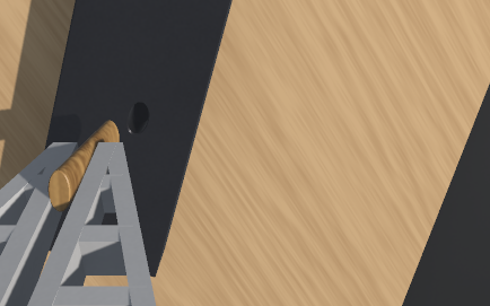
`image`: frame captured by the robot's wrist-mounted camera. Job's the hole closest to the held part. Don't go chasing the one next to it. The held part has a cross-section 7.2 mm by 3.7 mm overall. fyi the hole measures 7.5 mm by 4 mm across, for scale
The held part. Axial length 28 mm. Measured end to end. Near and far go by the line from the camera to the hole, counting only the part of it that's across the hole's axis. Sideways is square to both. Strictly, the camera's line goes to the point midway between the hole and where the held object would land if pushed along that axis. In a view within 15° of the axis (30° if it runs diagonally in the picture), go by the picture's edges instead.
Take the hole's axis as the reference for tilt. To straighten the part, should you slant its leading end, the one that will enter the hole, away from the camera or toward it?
toward
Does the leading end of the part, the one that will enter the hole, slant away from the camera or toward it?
away
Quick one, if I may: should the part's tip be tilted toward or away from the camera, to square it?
Toward
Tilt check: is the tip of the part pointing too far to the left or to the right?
right
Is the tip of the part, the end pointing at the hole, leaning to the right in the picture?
Yes
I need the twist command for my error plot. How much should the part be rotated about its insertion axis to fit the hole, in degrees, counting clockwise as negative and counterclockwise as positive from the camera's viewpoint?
-17°
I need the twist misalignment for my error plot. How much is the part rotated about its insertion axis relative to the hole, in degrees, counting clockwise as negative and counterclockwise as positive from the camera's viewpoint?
17°
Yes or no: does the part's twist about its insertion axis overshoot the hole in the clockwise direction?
No
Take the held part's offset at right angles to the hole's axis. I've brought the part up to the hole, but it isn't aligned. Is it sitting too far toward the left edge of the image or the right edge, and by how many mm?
The left edge, 3.0 mm
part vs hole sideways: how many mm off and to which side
3.0 mm, left
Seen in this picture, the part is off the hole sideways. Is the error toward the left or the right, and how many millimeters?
Toward the left, 3.0 mm
